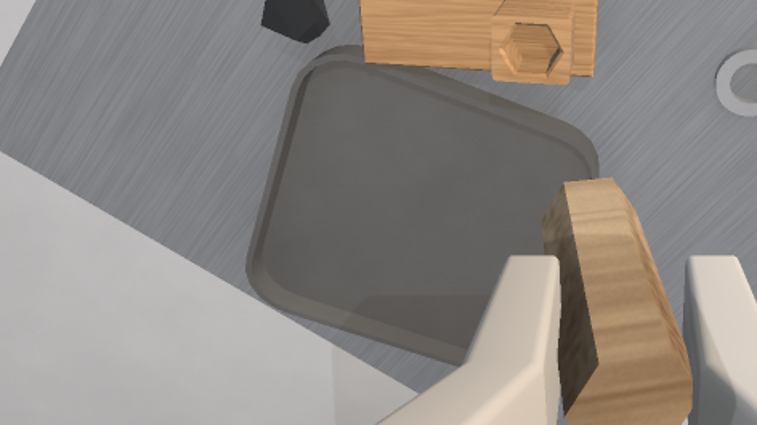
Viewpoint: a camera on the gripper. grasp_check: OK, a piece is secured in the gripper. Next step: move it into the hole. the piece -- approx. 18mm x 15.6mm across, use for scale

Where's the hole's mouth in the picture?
(531, 50)
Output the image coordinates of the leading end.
(588, 215)
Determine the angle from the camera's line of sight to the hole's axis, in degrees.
21
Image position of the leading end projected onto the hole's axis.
(467, 207)
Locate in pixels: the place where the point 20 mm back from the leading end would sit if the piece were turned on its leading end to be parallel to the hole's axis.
(582, 290)
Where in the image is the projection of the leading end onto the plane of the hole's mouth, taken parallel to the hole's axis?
(602, 56)
